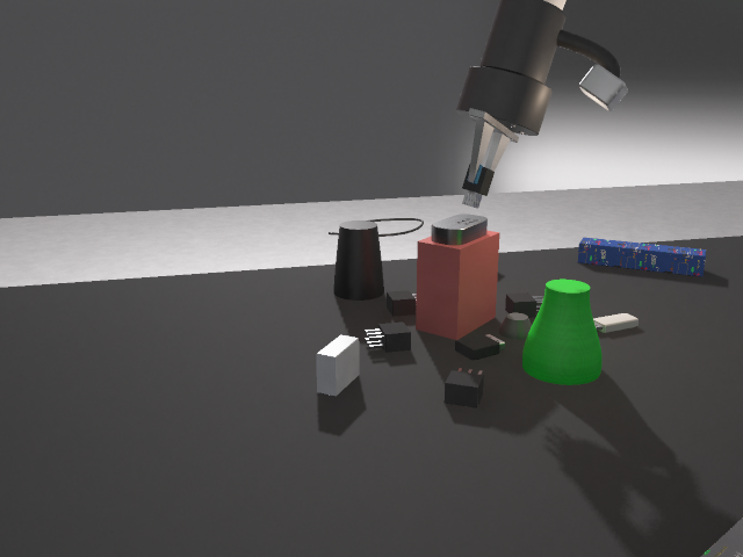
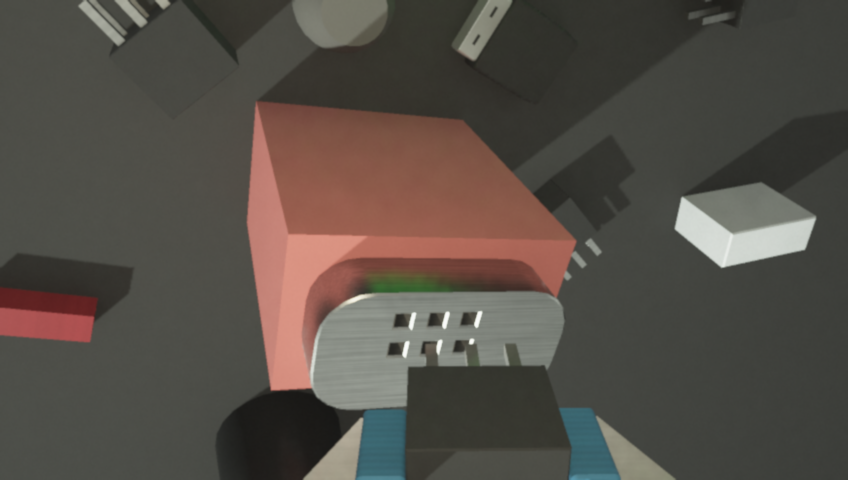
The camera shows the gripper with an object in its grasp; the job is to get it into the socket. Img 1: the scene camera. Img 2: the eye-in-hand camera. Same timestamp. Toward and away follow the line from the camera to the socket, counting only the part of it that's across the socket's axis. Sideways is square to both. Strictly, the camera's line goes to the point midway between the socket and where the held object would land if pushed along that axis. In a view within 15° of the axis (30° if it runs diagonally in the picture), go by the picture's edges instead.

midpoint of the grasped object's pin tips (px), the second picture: [470, 365]
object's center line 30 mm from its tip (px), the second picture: [483, 465]
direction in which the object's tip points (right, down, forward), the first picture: [-0.29, 0.95, 0.13]
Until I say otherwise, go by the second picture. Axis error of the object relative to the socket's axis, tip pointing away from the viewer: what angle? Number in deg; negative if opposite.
16
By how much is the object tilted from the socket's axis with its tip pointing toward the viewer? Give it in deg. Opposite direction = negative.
-16
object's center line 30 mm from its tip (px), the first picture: [480, 174]
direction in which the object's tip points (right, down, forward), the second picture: [0.00, -0.37, 0.93]
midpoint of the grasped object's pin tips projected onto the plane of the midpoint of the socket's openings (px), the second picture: [446, 321]
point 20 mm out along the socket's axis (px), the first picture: [467, 200]
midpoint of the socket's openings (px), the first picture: [467, 221]
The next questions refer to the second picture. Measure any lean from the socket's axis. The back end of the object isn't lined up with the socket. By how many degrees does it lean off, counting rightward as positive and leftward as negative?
-11°
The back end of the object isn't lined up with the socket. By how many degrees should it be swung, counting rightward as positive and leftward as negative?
+11°
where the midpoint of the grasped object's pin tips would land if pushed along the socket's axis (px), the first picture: [469, 222]
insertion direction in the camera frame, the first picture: [0.00, 0.95, 0.31]
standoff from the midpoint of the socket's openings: 15.1 mm
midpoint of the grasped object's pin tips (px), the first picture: [470, 206]
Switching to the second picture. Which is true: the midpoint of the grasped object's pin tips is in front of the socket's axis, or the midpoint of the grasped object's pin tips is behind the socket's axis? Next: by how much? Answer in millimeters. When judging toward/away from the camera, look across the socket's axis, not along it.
in front, 2.0 mm
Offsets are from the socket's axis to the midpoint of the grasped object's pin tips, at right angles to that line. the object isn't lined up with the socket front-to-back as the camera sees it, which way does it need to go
back, away from the camera
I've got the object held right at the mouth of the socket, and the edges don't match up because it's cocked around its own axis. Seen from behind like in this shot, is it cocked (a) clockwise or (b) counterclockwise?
b
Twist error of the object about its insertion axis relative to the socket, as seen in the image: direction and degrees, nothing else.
counterclockwise 10°
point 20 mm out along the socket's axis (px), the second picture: [463, 397]
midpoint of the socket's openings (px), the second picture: [433, 335]
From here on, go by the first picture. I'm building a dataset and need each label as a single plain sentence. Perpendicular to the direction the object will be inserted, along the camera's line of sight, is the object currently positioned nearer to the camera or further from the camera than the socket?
It is positioned nearer to the camera.
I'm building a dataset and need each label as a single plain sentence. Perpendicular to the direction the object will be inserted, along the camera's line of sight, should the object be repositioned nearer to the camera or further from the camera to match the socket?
It should be repositioned further from the camera.
